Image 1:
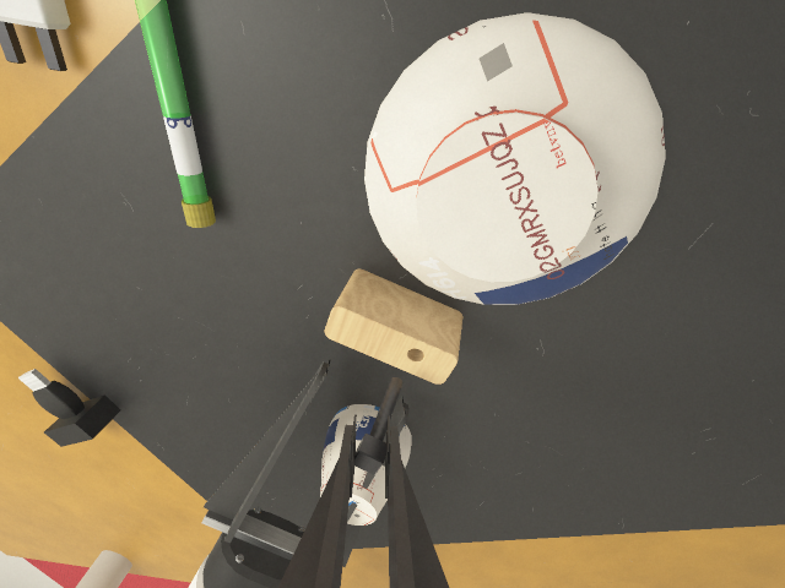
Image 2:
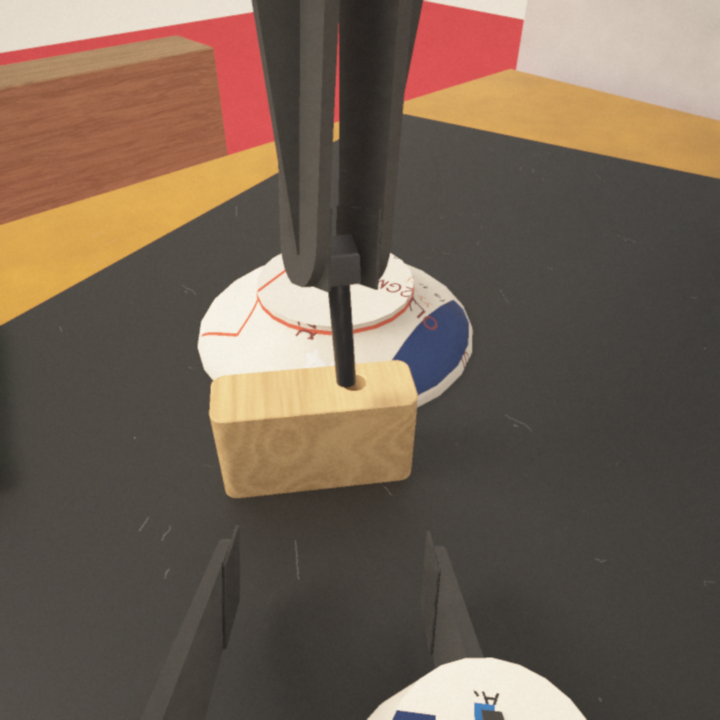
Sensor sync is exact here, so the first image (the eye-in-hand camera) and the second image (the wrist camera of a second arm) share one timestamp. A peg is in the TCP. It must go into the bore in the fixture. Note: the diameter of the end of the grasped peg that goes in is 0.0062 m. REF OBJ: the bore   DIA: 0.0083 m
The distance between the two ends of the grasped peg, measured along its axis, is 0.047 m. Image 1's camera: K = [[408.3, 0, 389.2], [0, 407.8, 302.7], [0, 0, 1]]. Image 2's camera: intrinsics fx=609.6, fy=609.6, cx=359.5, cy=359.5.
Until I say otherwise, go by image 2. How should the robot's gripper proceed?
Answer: Swing the peg's back end 3° right, pivoting on its tip. Move the peg 2.4 mm right and 11.4 mm farther from the camera. Then push it straight in.
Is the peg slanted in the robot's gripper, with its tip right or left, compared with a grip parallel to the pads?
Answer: right
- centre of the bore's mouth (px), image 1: [415, 355]
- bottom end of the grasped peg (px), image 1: [396, 381]
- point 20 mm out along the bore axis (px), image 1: [408, 384]
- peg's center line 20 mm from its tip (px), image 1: [385, 412]
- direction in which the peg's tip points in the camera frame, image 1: [0.26, -0.54, 0.80]
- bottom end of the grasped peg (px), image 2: [346, 380]
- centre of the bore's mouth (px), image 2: [353, 381]
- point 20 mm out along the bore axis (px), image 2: [353, 333]
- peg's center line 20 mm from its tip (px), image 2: [342, 328]
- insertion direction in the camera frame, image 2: [-0.01, 0.77, 0.64]
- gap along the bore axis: 10.7 mm
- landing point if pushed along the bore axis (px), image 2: [346, 406]
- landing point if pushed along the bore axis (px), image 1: [400, 366]
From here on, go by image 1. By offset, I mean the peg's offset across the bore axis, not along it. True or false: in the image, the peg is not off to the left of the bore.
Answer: False
